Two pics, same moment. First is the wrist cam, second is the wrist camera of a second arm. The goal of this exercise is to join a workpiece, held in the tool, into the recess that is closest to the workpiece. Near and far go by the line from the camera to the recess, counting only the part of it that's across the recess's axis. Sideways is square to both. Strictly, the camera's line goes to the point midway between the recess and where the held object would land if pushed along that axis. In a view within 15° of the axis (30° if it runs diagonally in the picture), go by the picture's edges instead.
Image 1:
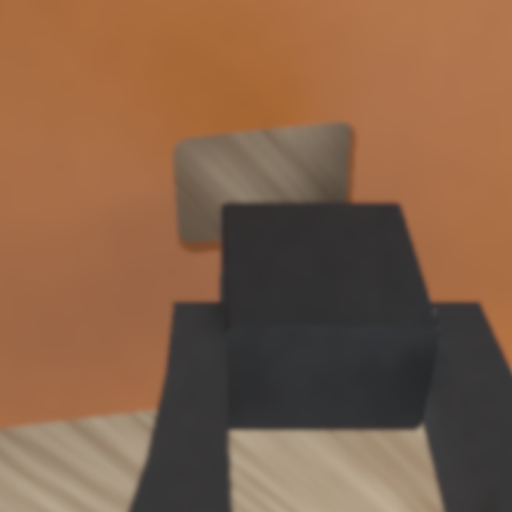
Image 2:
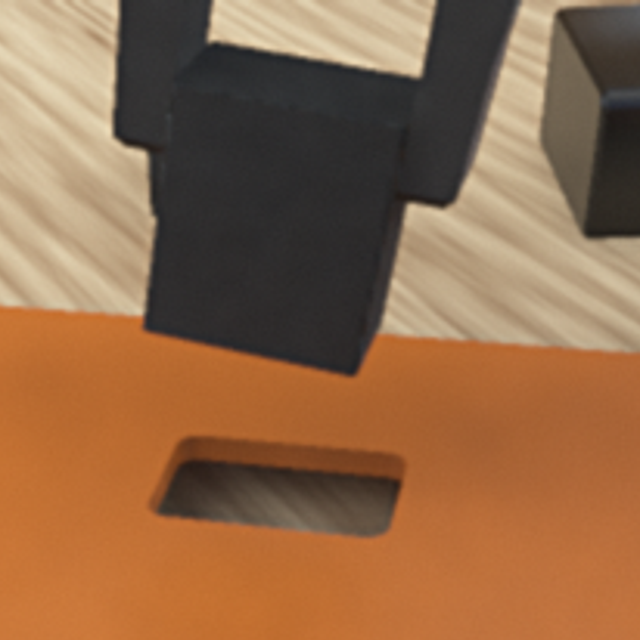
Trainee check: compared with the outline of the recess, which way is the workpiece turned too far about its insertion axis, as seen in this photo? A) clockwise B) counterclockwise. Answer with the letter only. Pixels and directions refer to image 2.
A
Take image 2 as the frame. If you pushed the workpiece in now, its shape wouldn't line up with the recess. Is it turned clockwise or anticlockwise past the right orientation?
It's turned clockwise past it.
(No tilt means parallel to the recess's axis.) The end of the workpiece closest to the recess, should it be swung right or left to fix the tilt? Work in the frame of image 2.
It should be swung right.
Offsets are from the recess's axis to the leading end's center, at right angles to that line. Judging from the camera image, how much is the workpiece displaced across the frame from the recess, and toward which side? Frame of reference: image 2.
1.8 mm toward the left
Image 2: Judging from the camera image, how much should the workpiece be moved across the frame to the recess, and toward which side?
1.8 mm toward the right
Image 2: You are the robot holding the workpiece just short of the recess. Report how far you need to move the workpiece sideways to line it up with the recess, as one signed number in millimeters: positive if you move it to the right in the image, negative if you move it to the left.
+1.8 mm
